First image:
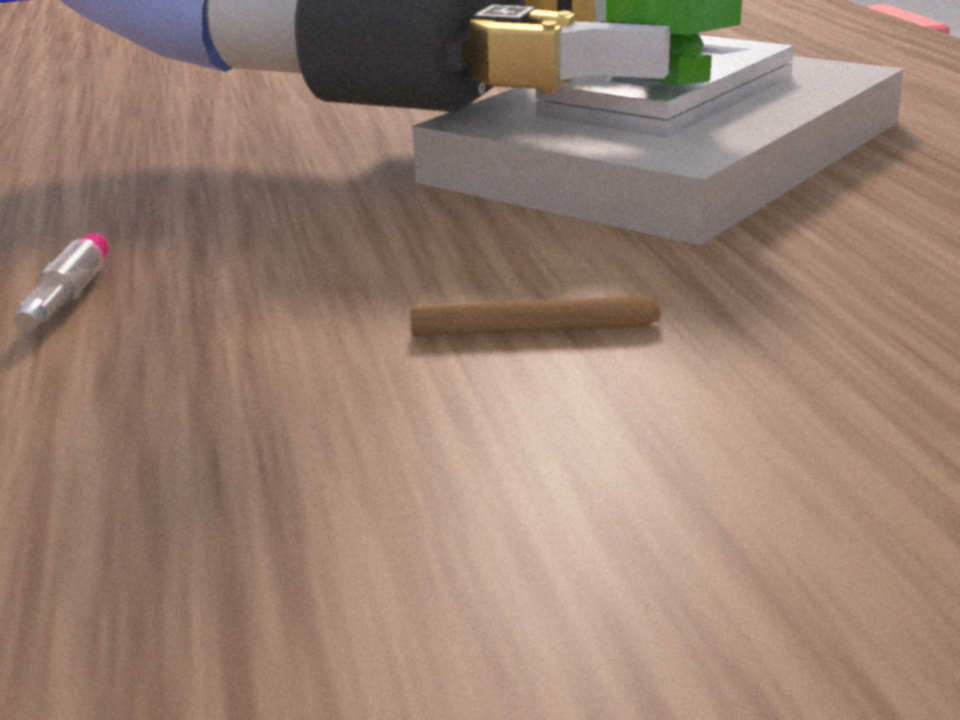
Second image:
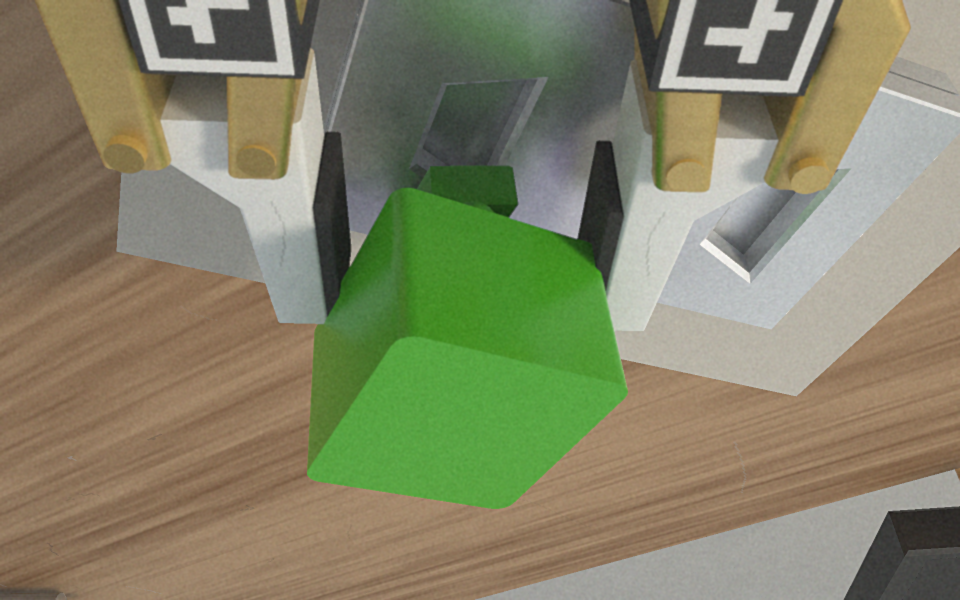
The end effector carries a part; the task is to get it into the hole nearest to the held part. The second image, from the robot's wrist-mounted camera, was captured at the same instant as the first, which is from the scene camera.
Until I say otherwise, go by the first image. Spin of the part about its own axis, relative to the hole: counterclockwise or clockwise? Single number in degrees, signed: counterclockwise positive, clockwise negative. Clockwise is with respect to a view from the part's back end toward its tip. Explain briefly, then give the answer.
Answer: Across its tip, its midline runs from (643, 75) to (697, 84)
Matched to the hole, that would run from (640, 76) to (700, 83)
So it's rolled about 7° clockwise
Final answer: -7
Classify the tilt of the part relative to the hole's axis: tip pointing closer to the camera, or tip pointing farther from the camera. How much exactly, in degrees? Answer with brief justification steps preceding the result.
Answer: If it were straight, the part would be seen about 76° from end-on
It's seen about 79° from end-on
Its back end leans 79 - 76 = 3° farther from the camera, so its tip points closer to the camera
Final answer: closer, 3°
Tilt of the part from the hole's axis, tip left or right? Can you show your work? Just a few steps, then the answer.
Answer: Tip at (669, 79)
20 mm back along its center line: (673, 20)
If it were straight, that would be at (671, 20)
The difference has a component of 1.9 px right
At about 3.01 px/mm, that's 1.9 / 3.01 = 0.6 mm
Its back end leans asin(0.6 / 20) = 2° that way, so its tip points left
Final answer: left
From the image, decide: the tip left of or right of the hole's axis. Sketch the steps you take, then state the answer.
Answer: Tip at (669, 79), hole at (636, 79)
Gap along the axis ≈ 1.3 mm
Pushed straight in, it lands at (669, 83)
Its miss has a component of 33.8 px right
Scale that way ≈ 2.92 px/mm
Offset = 33.8 / 2.92 = 11.6 mm
Final answer: right
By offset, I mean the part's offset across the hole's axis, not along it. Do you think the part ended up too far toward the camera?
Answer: Yes
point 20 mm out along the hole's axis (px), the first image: (636, 21)
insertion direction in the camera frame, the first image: [0.05, 0.89, 0.45]
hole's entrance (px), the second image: (468, 140)
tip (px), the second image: (443, 207)
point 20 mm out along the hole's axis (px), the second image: (470, 232)
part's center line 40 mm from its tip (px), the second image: (459, 416)
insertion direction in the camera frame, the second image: [-0.02, -0.76, 0.66]
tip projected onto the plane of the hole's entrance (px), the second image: (443, 202)
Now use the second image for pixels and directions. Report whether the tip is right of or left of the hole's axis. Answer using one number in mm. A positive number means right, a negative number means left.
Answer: -4.0
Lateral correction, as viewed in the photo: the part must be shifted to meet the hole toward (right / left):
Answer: Right
